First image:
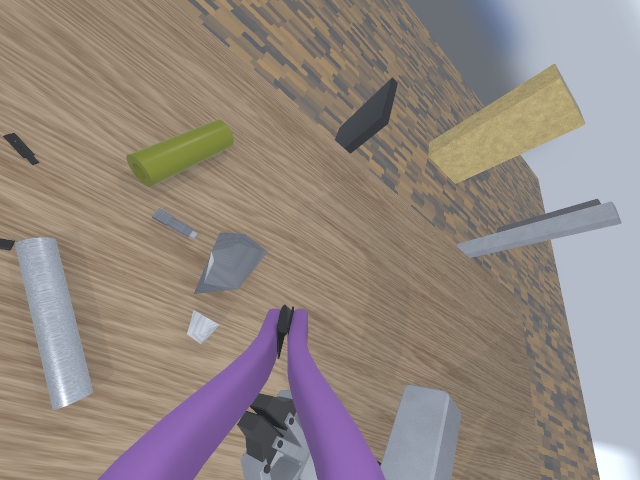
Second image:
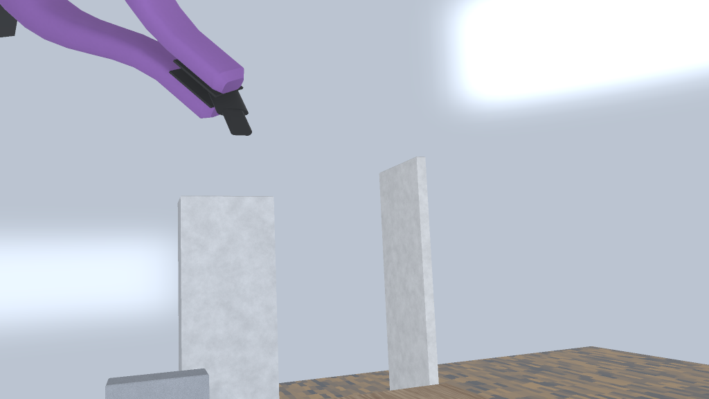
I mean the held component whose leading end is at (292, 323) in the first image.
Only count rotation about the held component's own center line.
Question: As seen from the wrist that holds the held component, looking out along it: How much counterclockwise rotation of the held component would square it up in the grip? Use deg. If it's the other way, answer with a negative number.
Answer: 6.9
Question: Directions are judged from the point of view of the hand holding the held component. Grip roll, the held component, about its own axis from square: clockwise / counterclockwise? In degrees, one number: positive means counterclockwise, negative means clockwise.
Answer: -6.9
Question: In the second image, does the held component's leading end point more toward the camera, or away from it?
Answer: Toward
